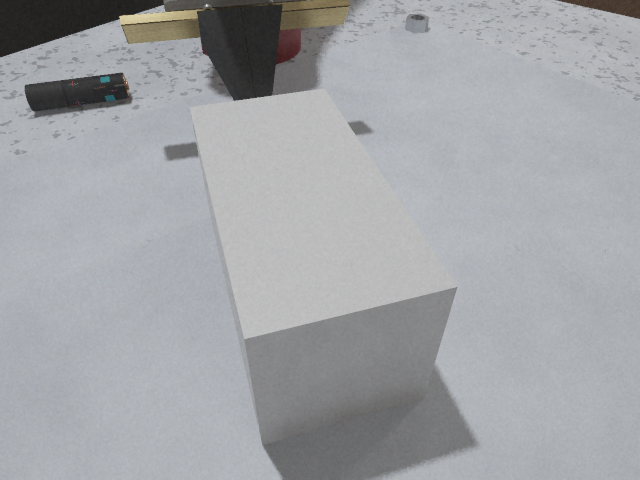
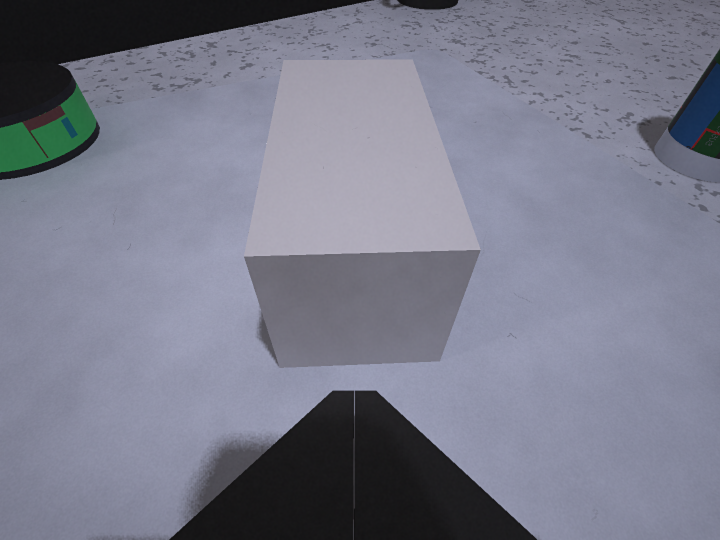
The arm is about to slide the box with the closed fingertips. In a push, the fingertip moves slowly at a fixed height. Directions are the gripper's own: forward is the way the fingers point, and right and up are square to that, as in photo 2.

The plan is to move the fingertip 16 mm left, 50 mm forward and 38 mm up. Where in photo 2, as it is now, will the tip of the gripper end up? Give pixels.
(314, 241)

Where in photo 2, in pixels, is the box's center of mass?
(353, 195)

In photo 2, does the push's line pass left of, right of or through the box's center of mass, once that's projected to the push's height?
Left of it

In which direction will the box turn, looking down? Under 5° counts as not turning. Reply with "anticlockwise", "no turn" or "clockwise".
clockwise

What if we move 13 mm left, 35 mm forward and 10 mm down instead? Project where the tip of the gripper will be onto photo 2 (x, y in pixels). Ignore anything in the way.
(318, 373)

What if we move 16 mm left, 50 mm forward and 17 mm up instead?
(315, 291)

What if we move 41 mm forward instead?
(354, 341)

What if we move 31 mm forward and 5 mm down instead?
(354, 363)

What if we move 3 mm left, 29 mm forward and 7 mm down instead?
(345, 371)
